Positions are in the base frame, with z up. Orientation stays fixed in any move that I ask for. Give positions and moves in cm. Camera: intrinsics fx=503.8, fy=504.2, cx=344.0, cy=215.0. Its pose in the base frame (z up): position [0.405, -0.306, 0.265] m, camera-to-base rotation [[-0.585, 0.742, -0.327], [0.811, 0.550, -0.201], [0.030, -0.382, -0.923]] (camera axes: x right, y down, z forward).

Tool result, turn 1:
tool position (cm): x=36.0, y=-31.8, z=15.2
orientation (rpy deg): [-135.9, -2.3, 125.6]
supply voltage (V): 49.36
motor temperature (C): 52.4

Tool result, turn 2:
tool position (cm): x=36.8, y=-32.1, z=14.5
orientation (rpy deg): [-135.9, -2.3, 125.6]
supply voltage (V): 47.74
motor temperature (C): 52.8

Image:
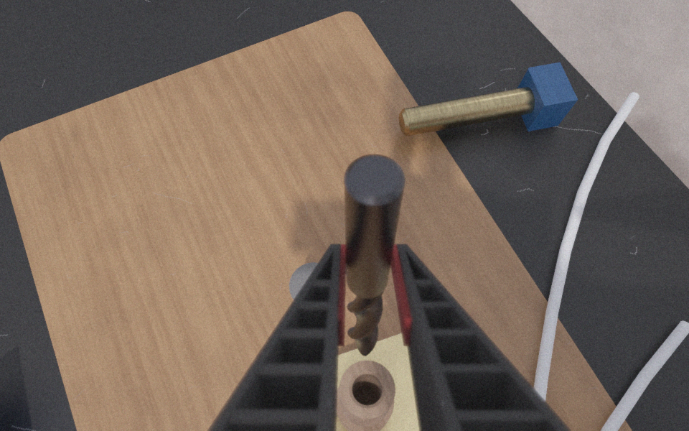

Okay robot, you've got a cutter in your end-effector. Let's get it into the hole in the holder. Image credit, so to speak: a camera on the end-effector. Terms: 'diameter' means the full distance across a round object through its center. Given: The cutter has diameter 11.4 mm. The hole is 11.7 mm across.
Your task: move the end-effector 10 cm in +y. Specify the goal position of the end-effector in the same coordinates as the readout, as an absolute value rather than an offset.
x=36.8, y=-22.1, z=14.5

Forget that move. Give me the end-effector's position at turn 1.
x=36.0, y=-31.8, z=15.2

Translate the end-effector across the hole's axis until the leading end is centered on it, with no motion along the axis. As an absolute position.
x=38.0, y=-31.0, z=14.7
